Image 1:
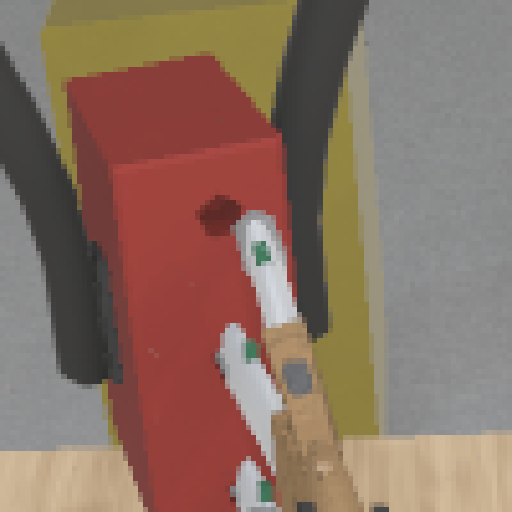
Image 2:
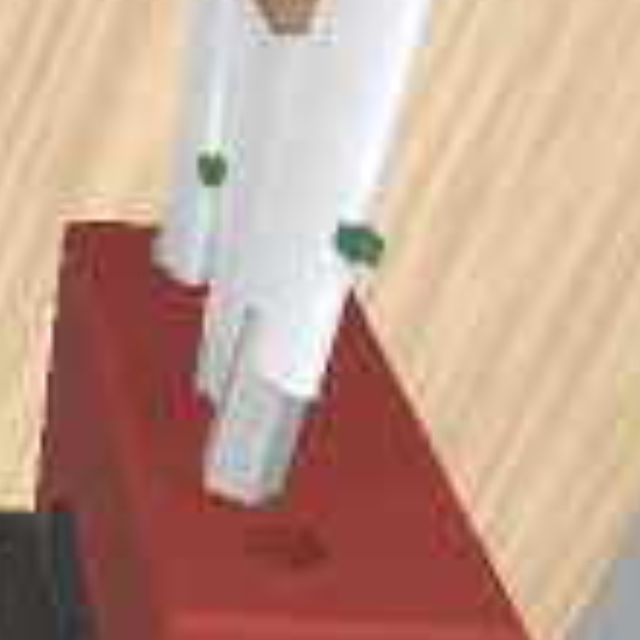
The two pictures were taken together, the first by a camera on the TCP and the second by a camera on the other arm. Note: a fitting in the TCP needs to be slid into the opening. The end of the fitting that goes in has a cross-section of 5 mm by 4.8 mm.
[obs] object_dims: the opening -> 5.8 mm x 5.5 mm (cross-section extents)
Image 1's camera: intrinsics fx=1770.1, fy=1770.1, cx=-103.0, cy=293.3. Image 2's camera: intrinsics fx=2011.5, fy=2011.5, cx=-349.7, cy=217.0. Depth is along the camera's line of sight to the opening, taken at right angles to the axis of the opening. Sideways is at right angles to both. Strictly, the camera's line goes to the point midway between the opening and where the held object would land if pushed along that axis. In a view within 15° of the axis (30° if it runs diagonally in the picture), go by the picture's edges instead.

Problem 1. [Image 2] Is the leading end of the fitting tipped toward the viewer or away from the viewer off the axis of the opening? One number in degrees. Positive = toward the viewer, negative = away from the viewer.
+6

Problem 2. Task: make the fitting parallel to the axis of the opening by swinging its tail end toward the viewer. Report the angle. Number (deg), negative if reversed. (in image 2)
+6

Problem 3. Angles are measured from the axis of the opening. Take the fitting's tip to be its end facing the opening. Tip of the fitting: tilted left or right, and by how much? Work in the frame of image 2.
Left by 6°

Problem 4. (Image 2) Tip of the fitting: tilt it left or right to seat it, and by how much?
Right by 6°

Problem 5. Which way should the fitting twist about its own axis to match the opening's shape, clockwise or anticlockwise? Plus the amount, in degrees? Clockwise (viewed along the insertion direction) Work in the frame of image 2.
Can't tell exactly from this view: probably between 37° clockwise and 5° clockwise. A closer look or another angle would help.
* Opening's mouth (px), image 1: (220, 216)
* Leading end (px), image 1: (254, 226)
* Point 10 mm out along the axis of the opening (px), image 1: (239, 245)
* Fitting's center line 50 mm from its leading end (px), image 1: (318, 446)
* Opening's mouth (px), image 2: (285, 540)
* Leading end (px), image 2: (237, 483)
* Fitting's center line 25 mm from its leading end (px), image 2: (342, 108)
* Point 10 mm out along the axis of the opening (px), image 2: (308, 403)
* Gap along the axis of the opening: 3.7 mm
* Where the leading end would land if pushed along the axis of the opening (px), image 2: (229, 532)
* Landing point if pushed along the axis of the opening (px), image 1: (247, 216)
